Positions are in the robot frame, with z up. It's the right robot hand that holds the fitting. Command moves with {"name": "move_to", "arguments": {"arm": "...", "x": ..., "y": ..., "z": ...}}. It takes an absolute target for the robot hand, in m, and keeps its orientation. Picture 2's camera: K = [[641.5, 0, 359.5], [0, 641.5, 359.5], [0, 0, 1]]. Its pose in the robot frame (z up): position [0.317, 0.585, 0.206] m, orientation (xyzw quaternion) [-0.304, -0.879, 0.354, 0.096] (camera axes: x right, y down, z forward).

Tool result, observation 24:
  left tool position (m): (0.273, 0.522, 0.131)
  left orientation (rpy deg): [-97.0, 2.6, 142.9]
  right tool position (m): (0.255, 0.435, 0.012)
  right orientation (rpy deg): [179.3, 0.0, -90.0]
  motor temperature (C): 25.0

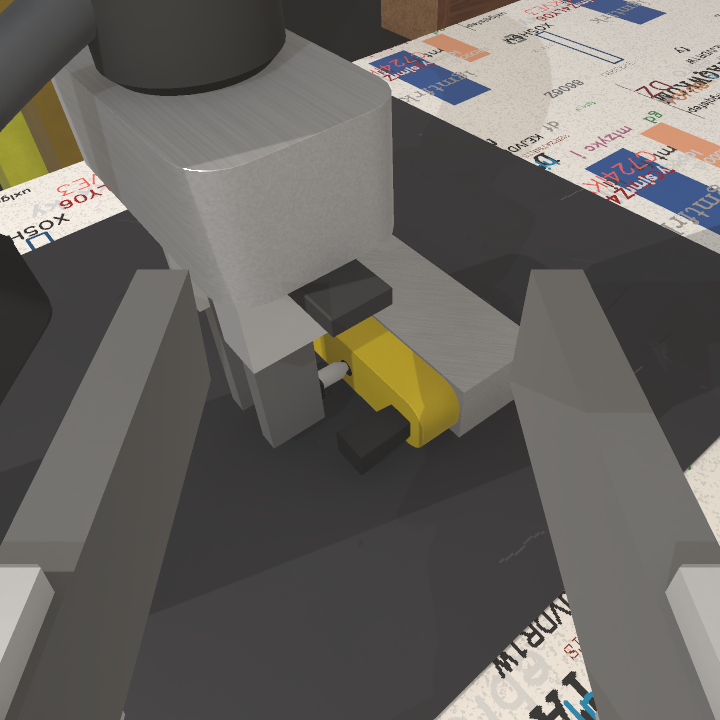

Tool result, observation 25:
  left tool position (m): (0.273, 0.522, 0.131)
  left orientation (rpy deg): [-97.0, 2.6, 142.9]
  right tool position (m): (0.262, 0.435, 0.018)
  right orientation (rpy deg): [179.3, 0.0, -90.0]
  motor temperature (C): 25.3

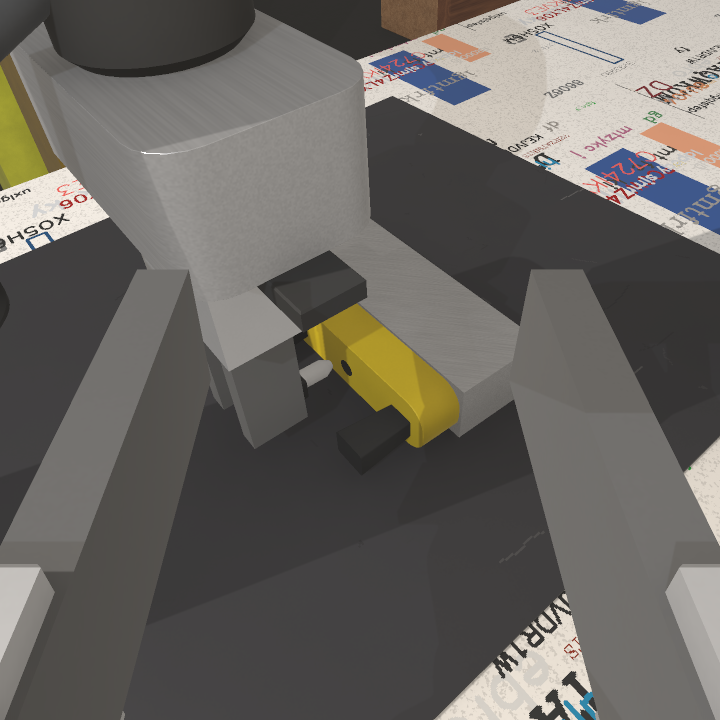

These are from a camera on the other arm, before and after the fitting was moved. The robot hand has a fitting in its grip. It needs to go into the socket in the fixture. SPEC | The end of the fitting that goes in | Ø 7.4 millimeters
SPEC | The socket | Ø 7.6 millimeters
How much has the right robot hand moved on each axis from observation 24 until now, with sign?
(0.007, 0.000, 0.006)
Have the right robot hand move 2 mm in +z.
{"name": "move_to", "arguments": {"arm": "right", "x": 0.262, "y": 0.435, "z": 0.020}}
